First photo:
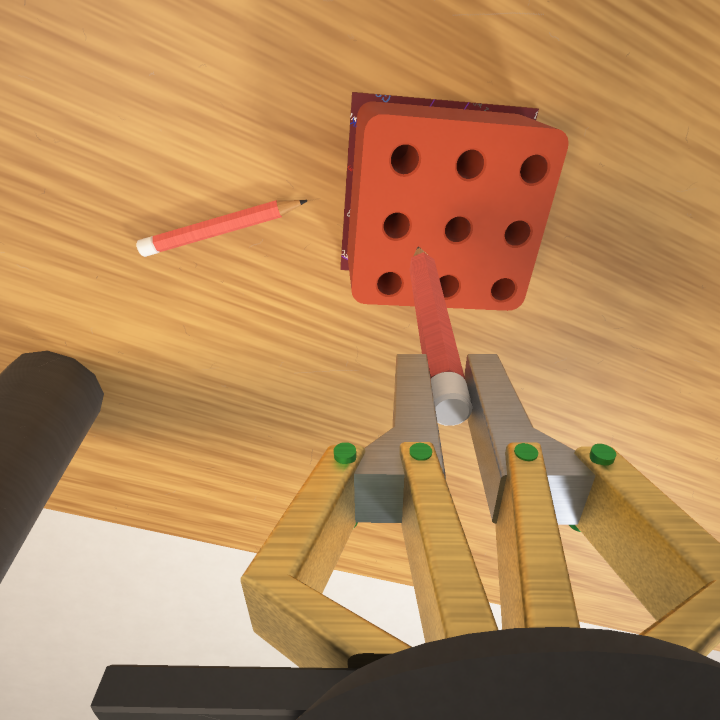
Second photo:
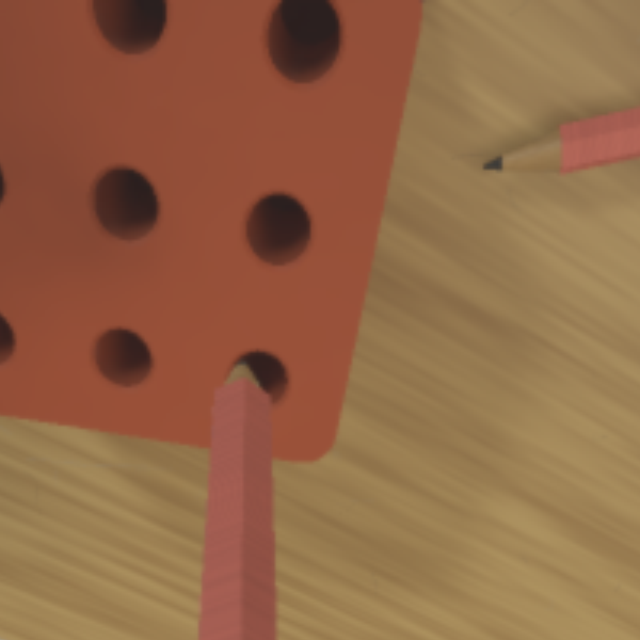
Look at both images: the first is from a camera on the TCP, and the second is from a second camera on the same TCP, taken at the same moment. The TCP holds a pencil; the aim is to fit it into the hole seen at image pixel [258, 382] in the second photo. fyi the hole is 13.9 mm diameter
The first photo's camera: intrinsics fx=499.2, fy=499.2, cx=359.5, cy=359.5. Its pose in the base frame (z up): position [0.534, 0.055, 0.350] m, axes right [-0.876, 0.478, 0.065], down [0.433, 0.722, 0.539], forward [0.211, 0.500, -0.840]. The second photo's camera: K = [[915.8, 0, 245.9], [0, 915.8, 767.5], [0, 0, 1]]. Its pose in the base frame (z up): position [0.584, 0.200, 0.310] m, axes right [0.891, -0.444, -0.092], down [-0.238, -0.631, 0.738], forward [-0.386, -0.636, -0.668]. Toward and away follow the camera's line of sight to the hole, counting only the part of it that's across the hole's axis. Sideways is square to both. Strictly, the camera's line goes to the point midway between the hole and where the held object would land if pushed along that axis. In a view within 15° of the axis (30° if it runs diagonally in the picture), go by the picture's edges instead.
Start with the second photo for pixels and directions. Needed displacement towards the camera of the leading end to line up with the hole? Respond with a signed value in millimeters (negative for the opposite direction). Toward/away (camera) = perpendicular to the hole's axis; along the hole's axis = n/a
-26
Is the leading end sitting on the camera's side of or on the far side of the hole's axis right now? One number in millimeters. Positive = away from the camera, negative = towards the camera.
-26
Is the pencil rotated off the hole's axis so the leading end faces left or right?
Left
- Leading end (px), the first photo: (418, 247)
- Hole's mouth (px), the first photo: (405, 159)
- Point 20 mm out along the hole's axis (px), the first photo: (411, 168)
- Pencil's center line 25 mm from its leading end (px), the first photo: (423, 271)
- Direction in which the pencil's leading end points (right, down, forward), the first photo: [0.02, -0.56, 0.83]
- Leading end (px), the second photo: (241, 363)
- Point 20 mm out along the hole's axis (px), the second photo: (250, 422)
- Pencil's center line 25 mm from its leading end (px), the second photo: (240, 427)
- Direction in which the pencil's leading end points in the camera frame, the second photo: [0.00, -0.73, 0.69]
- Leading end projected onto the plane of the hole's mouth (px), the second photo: (263, 262)
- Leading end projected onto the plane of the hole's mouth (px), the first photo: (402, 214)
